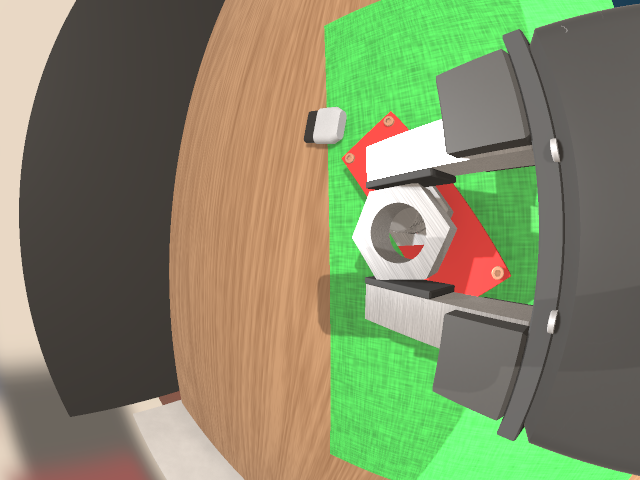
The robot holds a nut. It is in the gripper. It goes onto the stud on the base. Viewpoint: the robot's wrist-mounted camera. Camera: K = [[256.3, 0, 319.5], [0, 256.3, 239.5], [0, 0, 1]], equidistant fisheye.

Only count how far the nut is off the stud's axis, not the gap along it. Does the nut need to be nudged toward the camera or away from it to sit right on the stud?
Away from it
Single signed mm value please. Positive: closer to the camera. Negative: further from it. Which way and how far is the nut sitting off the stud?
9
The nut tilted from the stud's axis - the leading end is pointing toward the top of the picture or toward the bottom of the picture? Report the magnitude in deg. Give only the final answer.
0.0 degrees
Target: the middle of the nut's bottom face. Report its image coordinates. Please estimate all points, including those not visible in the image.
[412, 233]
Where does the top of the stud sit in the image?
[396, 209]
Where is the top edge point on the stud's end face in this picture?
[399, 188]
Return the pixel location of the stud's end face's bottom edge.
[394, 230]
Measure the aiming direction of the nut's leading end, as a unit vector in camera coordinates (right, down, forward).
[0.63, -0.02, 0.78]
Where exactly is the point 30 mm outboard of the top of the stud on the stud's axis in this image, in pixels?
[362, 201]
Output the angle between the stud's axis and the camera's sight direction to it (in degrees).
22.4 degrees
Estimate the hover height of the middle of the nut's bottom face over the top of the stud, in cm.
0.2 cm
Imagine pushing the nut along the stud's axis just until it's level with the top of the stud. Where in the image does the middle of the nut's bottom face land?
[414, 233]
